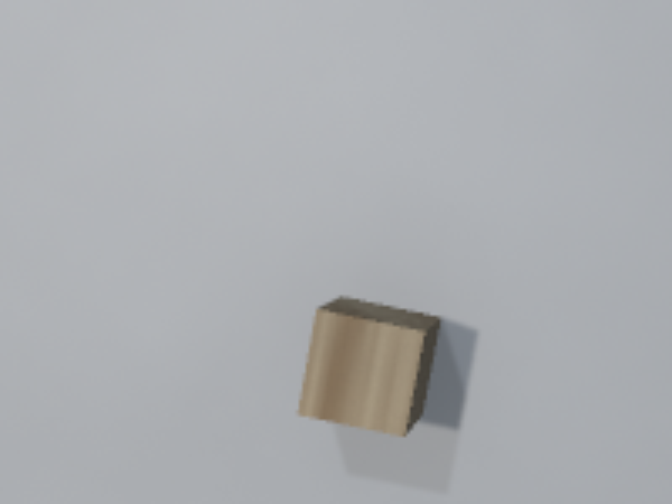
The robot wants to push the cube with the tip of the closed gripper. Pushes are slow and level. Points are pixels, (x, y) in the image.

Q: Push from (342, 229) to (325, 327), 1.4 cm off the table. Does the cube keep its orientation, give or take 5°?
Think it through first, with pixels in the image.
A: In the image, it goes mostly down.
The center of mass is at (372, 364).
The push's line passes left of the center of mass.
Pushing down, left of the center of mass, turns it counterclockwise.
Answer: No
